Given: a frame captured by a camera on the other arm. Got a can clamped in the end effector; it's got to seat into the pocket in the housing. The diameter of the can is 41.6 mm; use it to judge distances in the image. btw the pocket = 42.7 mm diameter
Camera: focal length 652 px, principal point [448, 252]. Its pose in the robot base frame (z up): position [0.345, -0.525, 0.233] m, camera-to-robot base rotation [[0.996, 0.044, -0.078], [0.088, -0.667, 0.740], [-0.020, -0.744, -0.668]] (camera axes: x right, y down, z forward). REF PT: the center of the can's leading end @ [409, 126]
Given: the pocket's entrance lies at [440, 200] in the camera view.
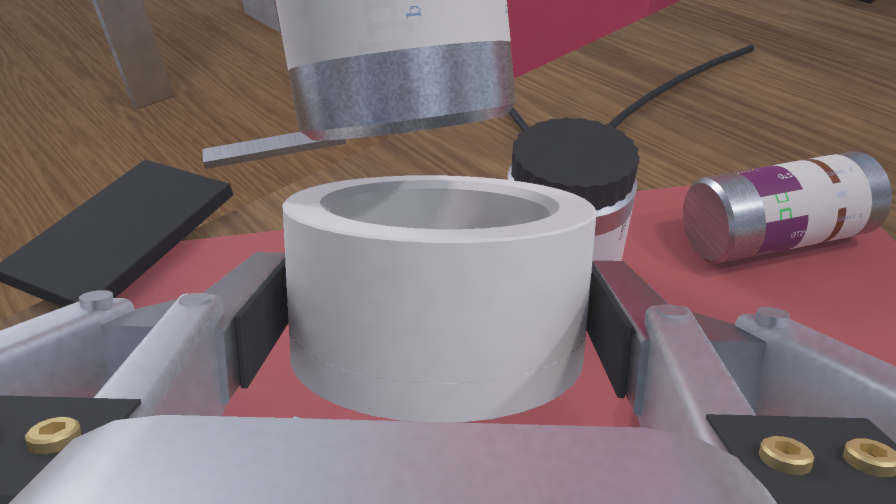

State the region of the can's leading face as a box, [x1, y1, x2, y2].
[312, 113, 506, 140]
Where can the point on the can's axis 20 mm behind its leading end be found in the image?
[394, 17]
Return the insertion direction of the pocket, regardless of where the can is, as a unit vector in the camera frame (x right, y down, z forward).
[-0.02, 0.96, 0.28]
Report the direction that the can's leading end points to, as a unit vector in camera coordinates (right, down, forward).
[0.12, 0.96, 0.24]
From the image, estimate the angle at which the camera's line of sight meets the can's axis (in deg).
87 deg
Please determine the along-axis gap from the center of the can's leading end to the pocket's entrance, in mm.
14 mm
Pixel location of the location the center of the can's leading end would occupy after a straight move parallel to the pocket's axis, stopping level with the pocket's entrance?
[409, 196]
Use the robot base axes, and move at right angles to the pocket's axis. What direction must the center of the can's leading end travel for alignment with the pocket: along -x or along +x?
+x
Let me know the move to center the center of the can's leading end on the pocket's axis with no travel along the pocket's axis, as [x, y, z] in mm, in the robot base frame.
[6.4, -2.1, 1.0]
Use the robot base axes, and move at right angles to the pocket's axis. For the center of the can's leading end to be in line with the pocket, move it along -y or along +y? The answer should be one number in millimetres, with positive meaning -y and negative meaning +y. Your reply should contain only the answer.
2
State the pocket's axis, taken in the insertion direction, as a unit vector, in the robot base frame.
[0.00, -0.44, -0.90]
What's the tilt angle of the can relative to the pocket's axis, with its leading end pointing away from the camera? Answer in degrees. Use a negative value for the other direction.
-2
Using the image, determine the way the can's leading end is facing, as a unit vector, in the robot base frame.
[0.15, -0.45, -0.88]
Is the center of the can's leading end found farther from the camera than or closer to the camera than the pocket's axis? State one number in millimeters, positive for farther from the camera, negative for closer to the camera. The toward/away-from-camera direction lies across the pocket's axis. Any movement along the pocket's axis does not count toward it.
3
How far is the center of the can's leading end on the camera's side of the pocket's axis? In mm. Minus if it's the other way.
-3
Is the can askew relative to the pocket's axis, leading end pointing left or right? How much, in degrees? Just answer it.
Right, 8 deg
